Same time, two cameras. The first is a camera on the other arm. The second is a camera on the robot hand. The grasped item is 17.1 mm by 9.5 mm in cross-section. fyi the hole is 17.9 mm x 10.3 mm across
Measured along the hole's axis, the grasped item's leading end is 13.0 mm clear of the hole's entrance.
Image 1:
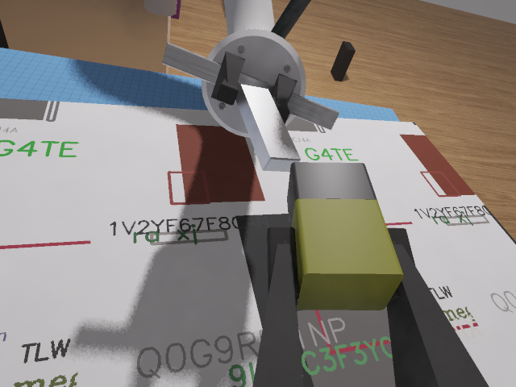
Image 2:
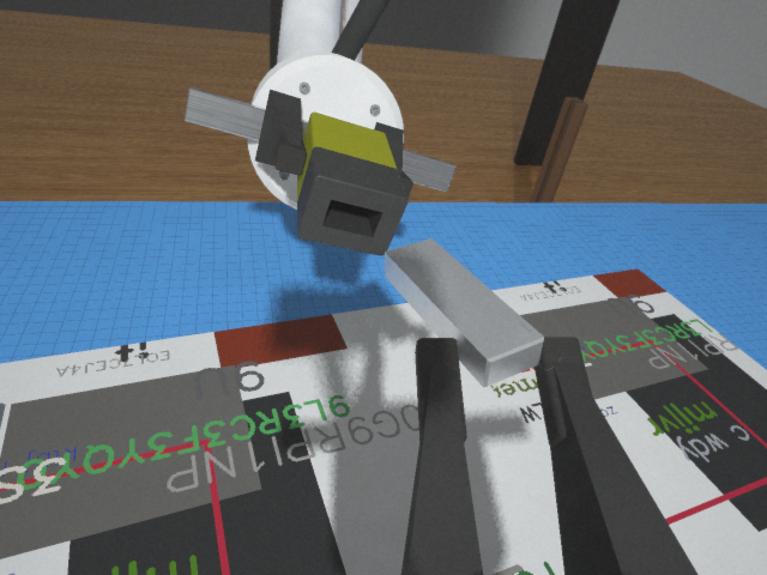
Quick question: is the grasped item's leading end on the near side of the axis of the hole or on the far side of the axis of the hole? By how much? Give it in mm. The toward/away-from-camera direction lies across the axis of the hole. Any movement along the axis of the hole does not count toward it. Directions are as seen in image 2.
Far side, 10.3 mm
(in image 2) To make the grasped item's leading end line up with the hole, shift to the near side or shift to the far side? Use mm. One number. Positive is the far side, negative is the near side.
-10.3
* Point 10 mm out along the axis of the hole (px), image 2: (355,235)
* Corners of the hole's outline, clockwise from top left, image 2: (330,199), (382,212), (372,237), (322,225)
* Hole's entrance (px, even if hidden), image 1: (324,182)
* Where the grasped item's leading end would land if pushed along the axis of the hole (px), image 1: (283,184)
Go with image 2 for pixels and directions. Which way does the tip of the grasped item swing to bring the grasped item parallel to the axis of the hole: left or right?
Right
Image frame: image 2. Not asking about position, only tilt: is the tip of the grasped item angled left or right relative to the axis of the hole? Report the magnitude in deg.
Left, 19°
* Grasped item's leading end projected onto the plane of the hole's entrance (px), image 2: (401,234)
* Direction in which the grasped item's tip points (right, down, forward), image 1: [0.28, 0.79, -0.54]
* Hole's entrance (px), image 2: (352,219)
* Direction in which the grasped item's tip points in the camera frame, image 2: [-0.44, -0.52, 0.73]
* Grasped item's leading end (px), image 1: (282,165)
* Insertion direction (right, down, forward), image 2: [-0.13, -0.63, 0.76]
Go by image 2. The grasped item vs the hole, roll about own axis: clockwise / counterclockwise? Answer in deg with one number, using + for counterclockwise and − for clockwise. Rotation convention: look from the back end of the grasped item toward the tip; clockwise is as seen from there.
20
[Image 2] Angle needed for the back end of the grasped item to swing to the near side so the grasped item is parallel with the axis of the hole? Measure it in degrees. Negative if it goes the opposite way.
0
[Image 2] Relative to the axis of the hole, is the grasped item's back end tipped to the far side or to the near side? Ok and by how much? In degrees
0°
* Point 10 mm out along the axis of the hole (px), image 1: (321,168)
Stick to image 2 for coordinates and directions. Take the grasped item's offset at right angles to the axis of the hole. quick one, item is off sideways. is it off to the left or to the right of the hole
to the right
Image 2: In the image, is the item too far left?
No
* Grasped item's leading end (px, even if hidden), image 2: (407,256)
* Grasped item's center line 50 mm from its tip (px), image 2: (502,350)
